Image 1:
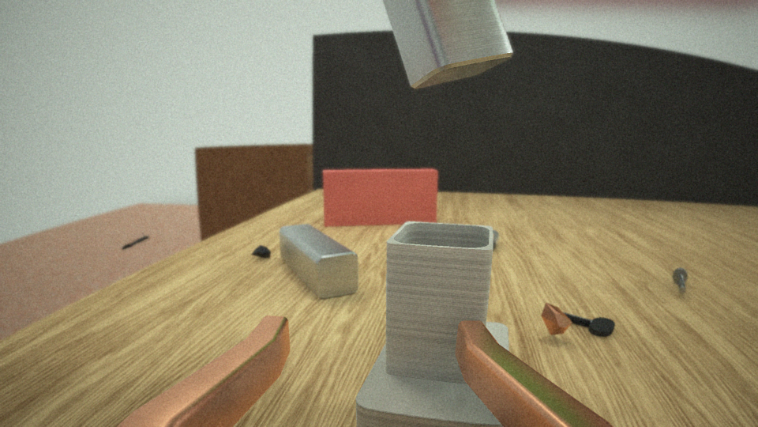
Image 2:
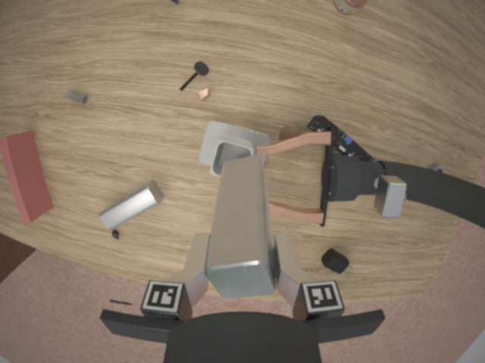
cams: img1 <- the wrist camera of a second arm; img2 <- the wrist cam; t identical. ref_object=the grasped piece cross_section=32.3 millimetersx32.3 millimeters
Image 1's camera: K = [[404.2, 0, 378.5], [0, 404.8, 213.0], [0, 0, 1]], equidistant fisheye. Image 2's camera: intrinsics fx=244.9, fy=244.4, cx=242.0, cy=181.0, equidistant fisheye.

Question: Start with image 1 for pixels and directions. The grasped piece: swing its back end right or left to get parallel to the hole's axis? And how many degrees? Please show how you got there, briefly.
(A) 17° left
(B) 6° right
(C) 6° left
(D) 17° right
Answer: Tip at (461, 73)
20 mm back along its center line: (444, 22)
If it were straight, that would be at (460, 20)
The difference has a component of 16.0 px left
At about 2.71 px/mm, that's 16.0 / 2.71 = 5.9 mm
Its back end leans asin(5.9 / 20) = 17° that way, so its tip points right
Answer: D
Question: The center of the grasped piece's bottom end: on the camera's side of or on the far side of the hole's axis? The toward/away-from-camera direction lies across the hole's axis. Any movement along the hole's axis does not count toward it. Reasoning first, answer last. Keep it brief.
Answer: Image 1: tip at (461, 73), hole at (444, 233)
Image 2: tip at (245, 174), hole at (231, 161)
Let g be the gap along the axis, d the offset away from image 1's camera, and s the offset to the right in image 1
s ≈ 5.5 mm
In image 1 it looks 58.1 mm out along the axis: 0.97 g + 0.24 d = 58.1
In image 2 it looks 12.0 mm across the axis (right is positive): -0.99 d + 0.11 s = 12.0
Solving: g = 62.7 mm, d = -11.5 mm
Answer: Camera's side
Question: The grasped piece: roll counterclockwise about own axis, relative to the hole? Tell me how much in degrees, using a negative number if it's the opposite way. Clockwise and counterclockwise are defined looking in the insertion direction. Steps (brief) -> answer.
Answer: Across its tip, its midline runs from (425, 81) to (494, 66)
Matched to the hole, that would run from (422, 84) to (500, 61)
So it's rolled about 31° counterclockwise
Answer: 31
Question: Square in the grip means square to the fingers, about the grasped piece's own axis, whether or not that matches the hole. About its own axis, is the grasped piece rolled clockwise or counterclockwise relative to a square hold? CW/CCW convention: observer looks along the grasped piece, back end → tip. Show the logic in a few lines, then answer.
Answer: Across its tip, its midline runs from (425, 81) to (494, 66)
Square in the fingers, that would run from (422, 83) to (498, 63)
So it's rolled about 15° counterclockwise
Answer: Counterclockwise
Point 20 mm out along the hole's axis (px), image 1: (445, 184)
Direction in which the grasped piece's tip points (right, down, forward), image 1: [0.29, 0.95, 0.14]
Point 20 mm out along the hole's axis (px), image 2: (231, 165)
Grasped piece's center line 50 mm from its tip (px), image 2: (243, 214)
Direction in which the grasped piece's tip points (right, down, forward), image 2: [0.03, -0.56, 0.83]
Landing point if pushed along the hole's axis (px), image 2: (243, 158)
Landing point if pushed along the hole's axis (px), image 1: (457, 241)
